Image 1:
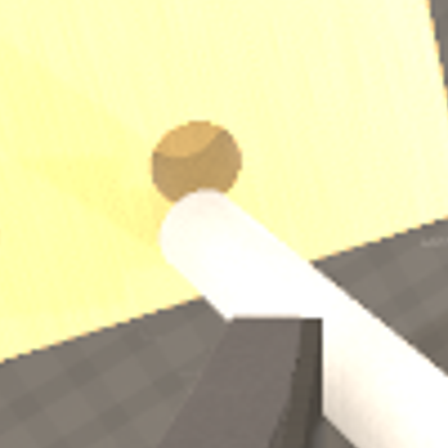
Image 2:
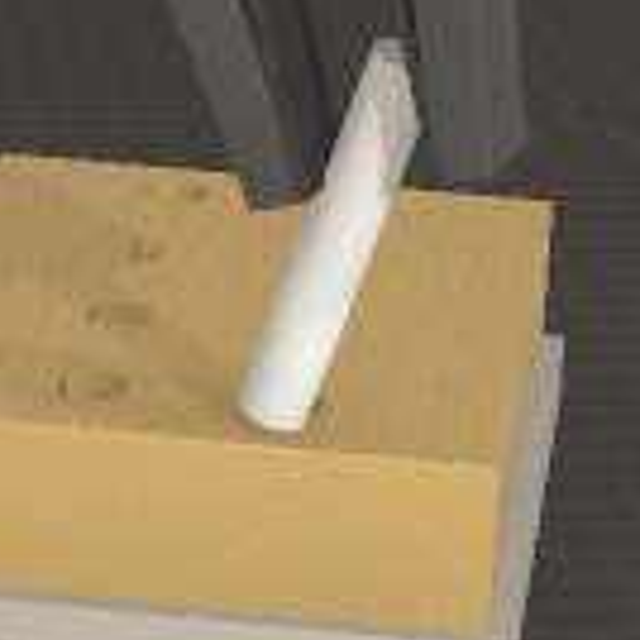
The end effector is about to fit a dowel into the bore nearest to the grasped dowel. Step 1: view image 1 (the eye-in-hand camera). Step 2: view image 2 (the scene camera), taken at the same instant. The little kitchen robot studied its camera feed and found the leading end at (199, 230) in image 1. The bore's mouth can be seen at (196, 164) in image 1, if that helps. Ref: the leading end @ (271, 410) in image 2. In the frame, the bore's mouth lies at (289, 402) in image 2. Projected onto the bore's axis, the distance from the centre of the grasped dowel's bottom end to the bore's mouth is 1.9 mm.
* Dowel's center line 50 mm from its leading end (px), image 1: (399, 409)
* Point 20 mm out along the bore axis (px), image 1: (217, 224)
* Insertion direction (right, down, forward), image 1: [-0.29, -0.22, 0.93]
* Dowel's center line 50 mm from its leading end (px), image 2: (373, 149)
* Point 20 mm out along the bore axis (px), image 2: (295, 290)
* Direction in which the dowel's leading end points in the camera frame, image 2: [-0.33, 0.86, 0.38]
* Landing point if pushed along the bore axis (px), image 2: (271, 421)
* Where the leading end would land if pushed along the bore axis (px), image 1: (197, 224)

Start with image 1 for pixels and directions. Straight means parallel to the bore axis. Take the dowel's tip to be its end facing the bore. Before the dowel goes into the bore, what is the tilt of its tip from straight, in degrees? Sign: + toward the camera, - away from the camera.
+5°

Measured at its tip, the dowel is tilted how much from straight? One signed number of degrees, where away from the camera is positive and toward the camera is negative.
-5°

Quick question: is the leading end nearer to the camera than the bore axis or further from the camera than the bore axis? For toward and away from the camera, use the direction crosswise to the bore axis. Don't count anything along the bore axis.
Further

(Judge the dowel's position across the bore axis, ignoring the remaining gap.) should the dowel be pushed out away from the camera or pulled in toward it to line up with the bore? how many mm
pulled in toward the camera, 8.6 mm

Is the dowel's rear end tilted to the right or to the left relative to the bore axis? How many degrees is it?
Right, 17 degrees
